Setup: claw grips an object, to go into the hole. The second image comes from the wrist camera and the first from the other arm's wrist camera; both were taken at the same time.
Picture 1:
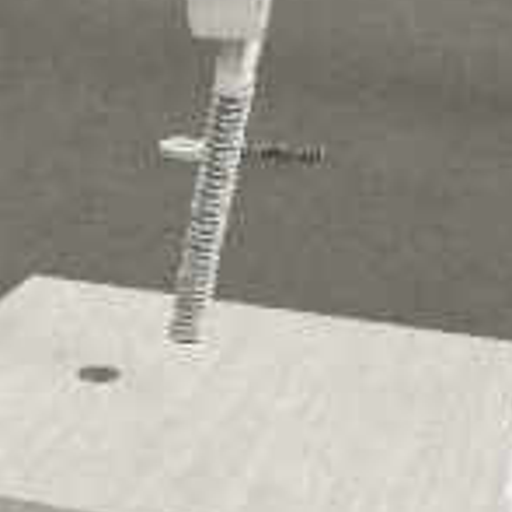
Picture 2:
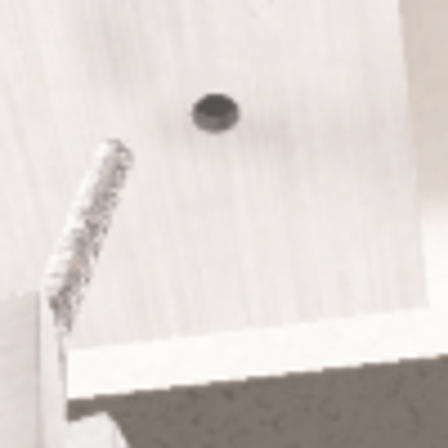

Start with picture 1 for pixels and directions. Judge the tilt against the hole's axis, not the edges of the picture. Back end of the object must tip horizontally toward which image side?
Left
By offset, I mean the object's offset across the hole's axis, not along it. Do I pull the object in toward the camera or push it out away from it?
Push it out away from the camera, 4.1 mm.
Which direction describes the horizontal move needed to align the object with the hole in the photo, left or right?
Left
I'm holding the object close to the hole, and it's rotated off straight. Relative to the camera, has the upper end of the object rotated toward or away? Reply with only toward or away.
toward
